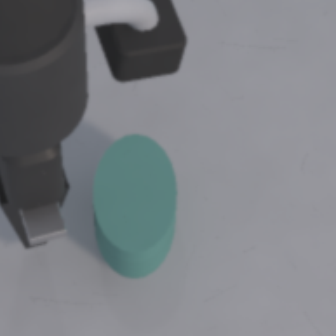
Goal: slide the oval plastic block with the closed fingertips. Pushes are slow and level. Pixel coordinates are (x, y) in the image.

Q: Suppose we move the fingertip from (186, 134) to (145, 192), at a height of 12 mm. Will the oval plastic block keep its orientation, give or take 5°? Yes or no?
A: Yes
